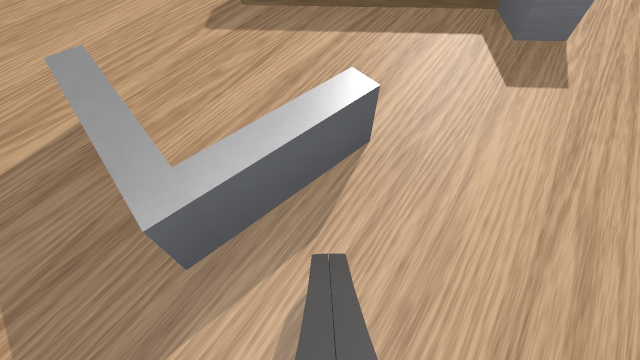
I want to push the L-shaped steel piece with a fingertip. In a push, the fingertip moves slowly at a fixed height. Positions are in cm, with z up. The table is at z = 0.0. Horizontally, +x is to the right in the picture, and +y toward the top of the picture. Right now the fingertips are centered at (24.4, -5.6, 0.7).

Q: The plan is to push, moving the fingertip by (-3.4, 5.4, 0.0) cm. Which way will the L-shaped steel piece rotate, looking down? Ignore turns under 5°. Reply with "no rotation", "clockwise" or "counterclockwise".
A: counterclockwise

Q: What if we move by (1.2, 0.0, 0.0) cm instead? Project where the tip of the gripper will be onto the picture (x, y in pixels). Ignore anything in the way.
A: (366, 261)
